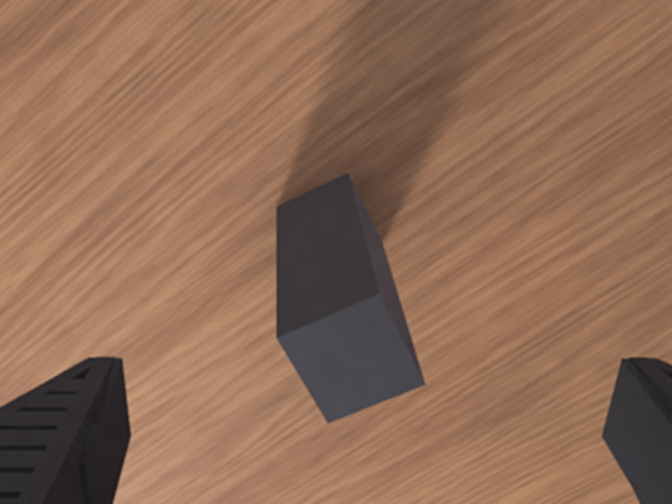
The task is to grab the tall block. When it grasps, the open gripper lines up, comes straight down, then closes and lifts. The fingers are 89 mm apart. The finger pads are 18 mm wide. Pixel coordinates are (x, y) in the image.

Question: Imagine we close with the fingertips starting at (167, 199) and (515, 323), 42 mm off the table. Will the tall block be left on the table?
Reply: No
